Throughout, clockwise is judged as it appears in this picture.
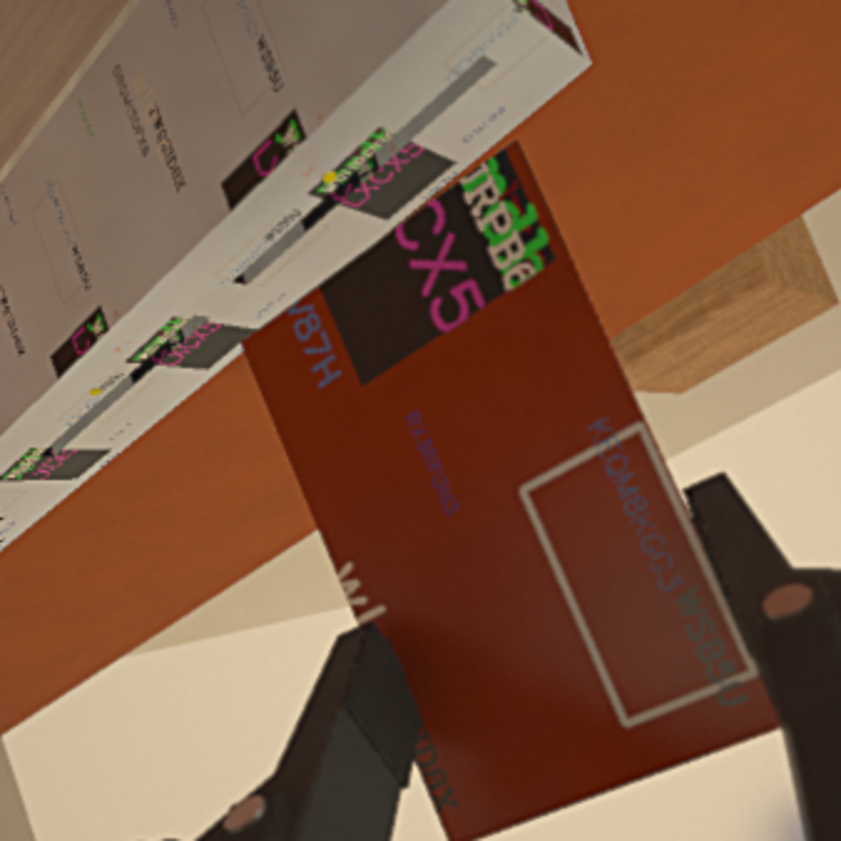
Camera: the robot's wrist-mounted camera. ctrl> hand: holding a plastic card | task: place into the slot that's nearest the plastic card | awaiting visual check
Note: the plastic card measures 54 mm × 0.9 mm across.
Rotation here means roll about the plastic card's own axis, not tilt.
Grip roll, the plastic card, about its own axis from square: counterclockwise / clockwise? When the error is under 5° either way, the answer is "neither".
counterclockwise
